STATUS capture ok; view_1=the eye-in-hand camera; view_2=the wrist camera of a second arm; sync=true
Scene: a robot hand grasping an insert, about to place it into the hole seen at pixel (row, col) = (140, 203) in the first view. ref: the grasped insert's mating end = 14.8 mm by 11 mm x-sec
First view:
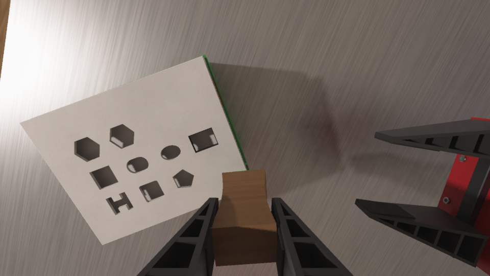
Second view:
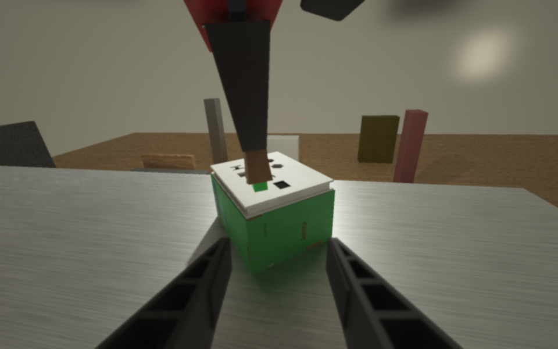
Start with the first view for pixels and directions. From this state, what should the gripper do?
Tilt the insert's back end 7° right and 3° closer to the camera, pivoting on its tip. Turn it 14° counterclockwise, as seen from its back end. Move the insert 0.0248 m left and 0.0236 m closer to the camera. Then push it straight in.
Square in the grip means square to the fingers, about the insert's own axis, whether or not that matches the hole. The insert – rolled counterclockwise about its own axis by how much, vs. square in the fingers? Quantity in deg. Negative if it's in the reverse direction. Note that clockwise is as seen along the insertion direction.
5
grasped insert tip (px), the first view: (245, 177)
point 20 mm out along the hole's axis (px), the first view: (201, 149)
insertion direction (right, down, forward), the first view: [-0.12, -0.25, 0.96]
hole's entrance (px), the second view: (281, 184)
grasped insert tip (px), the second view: (259, 188)
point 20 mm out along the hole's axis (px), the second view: (280, 165)
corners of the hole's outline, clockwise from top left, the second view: (272, 183), (282, 180), (290, 186), (280, 189)
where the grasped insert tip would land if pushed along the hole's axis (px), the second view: (260, 200)
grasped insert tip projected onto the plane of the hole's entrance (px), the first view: (243, 170)
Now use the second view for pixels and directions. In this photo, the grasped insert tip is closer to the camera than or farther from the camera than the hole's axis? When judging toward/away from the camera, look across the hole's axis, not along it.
closer
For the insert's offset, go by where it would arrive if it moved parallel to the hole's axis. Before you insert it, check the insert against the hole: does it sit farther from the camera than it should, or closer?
Closer
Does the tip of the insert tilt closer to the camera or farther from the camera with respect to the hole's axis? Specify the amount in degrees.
closer, 6°
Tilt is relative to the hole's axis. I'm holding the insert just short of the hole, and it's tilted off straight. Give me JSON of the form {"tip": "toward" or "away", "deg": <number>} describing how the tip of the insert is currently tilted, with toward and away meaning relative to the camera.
{"tip": "toward", "deg": 6}
